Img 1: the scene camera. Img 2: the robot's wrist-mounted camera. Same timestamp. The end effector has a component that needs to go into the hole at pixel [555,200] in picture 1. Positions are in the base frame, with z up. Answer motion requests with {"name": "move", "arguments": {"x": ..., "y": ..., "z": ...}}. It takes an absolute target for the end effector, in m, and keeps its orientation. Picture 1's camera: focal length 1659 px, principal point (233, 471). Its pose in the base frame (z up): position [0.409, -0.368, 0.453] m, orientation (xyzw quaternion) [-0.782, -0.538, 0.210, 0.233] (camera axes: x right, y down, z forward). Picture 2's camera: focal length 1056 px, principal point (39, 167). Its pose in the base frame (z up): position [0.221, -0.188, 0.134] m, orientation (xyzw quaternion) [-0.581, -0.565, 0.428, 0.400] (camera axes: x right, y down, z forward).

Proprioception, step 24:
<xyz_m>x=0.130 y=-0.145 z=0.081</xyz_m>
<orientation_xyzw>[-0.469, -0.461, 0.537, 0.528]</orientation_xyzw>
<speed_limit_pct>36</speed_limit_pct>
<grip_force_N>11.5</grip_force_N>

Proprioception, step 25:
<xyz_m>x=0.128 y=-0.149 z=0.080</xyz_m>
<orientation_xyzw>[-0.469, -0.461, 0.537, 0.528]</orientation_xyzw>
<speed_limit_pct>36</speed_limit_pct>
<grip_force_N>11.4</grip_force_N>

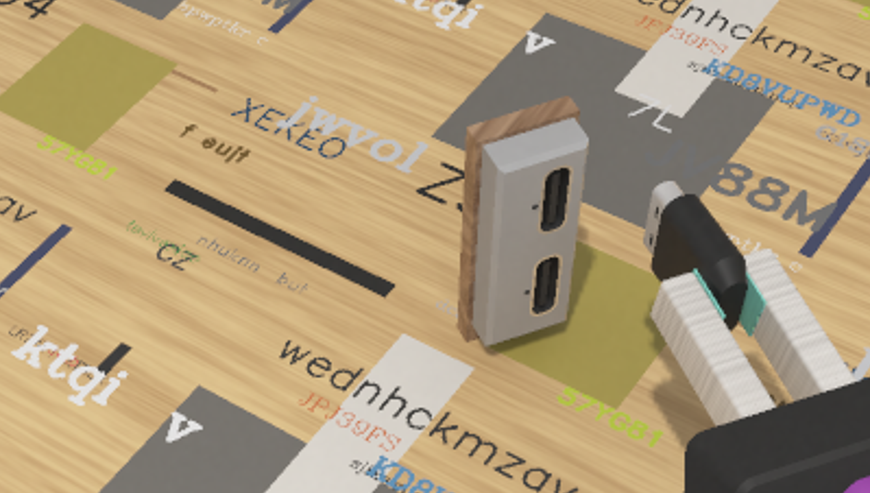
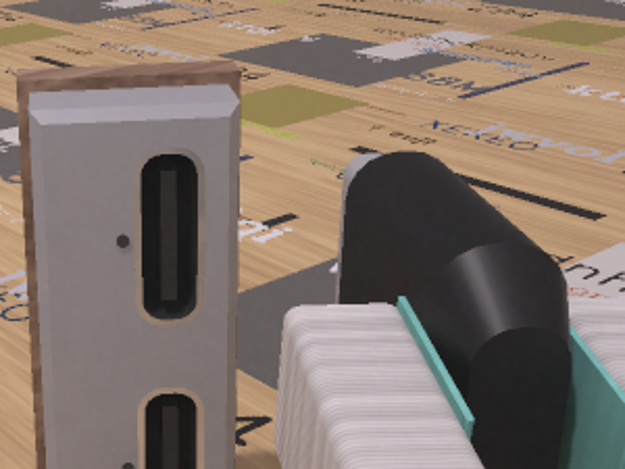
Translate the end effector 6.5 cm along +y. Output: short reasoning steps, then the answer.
Now at x=0.128 y=-0.149 z=0.080
Move by x=0.000 y=0.065 z=0.000
x: 0.128 + 0.000 = 0.128
y: -0.149 + 0.065 = -0.084
z: 0.080 + 0.000 = 0.080
Answer: {"name": "move", "arguments": {"x": 0.128, "y": -0.084, "z": 0.080}}

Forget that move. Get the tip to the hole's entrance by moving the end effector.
{"name": "move", "arguments": {"x": 0.104, "y": -0.172, "z": 0.073}}

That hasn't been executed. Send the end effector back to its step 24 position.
{"name": "move", "arguments": {"x": 0.130, "y": -0.145, "z": 0.081}}

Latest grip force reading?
11.4 N
